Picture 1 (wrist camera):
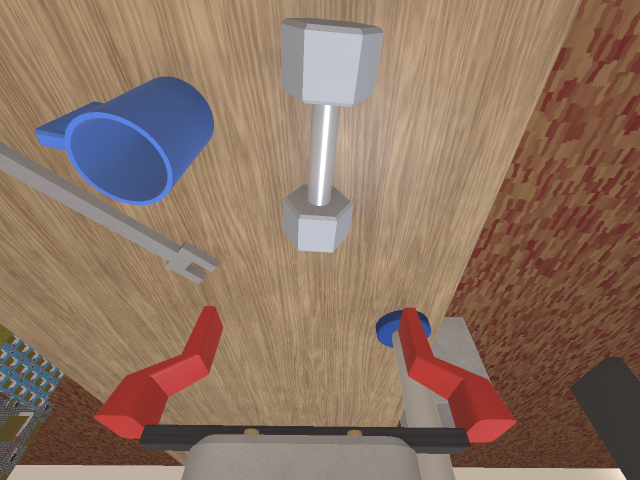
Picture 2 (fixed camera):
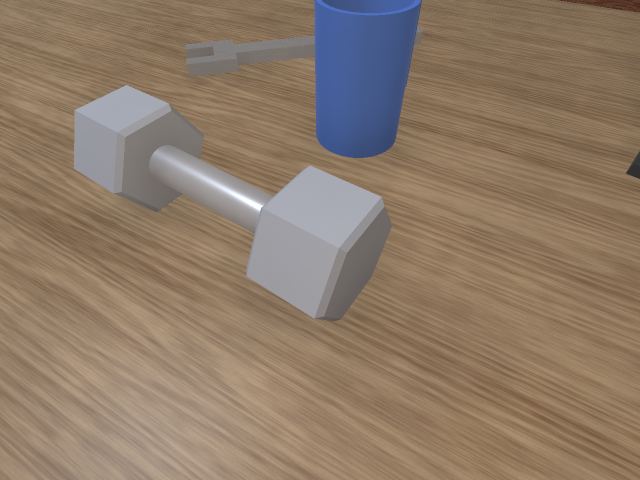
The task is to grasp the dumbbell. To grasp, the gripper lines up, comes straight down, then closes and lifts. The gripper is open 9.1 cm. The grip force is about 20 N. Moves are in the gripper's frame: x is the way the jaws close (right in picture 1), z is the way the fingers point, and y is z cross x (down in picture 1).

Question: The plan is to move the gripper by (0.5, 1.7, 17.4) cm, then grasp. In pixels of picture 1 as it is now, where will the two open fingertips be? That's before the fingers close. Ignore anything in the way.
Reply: (276, 180) and (367, 180)

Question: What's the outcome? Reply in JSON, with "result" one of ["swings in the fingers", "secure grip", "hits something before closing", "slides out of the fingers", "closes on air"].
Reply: {"result": "swings in the fingers"}
